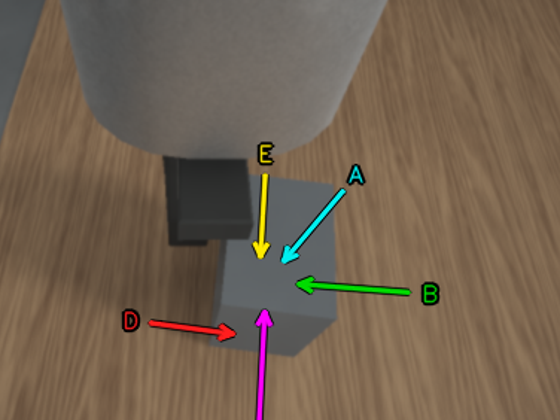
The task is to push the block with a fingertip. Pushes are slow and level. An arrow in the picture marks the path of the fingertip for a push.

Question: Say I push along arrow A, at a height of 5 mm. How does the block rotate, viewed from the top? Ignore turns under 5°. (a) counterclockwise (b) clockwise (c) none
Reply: c
